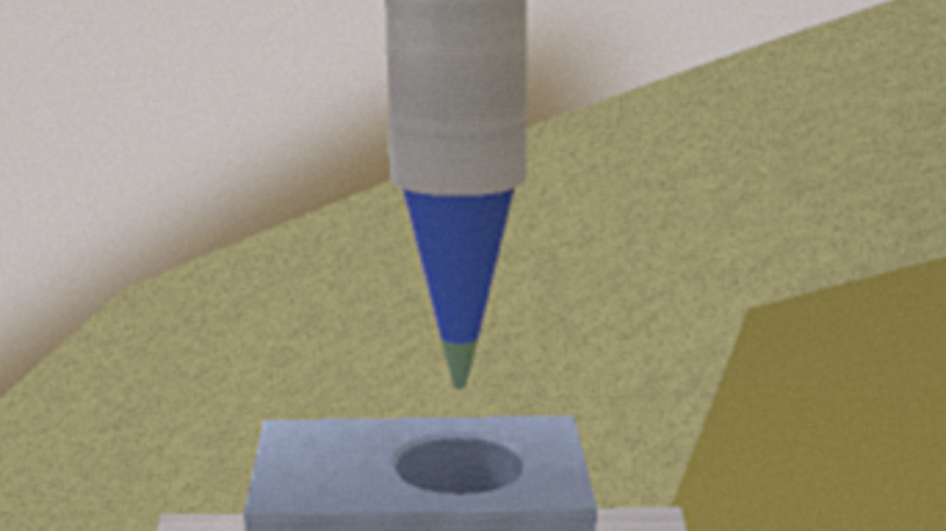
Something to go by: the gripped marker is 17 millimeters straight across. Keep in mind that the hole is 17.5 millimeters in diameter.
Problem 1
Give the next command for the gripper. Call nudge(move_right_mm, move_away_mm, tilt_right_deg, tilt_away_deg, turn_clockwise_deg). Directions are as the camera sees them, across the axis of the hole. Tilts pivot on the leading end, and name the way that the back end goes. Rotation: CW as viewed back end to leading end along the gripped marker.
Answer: nudge(0.0, 0.0, 0, 0, 0)
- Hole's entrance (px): [459, 461]
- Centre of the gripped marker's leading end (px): [459, 386]
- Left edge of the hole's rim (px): [395, 461]
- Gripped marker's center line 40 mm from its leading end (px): [457, 88]
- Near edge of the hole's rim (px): [459, 491]
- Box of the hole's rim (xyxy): [396, 433, 523, 491]
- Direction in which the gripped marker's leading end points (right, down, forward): [0.03, 0.88, 0.48]
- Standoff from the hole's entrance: 0.0111 m
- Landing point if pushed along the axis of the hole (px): [459, 461]
